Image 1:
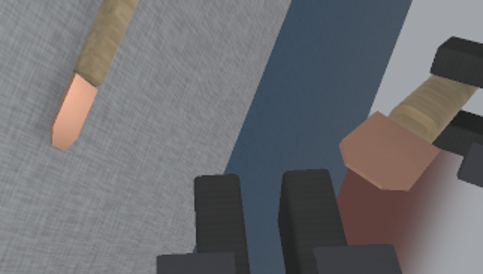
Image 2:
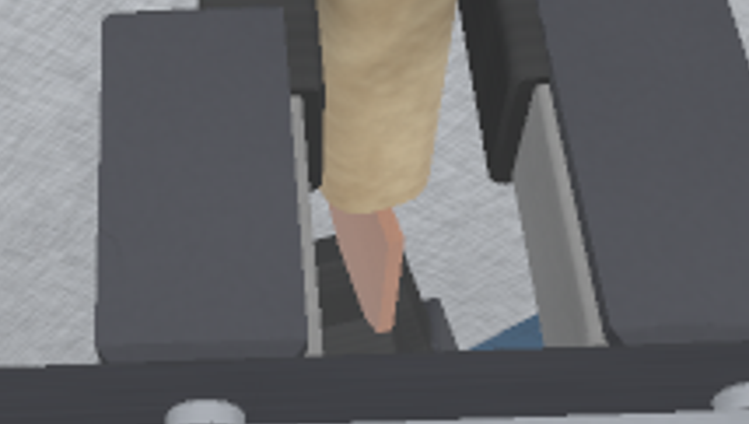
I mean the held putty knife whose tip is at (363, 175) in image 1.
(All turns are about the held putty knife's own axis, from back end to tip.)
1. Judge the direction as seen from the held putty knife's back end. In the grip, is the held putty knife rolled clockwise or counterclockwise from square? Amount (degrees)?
Counterclockwise, 14°
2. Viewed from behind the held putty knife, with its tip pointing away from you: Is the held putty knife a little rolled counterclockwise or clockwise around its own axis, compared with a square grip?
Counterclockwise
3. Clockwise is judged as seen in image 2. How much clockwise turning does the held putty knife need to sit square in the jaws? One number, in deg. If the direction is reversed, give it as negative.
14
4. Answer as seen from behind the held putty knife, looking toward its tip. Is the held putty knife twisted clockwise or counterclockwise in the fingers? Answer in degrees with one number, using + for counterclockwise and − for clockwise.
14
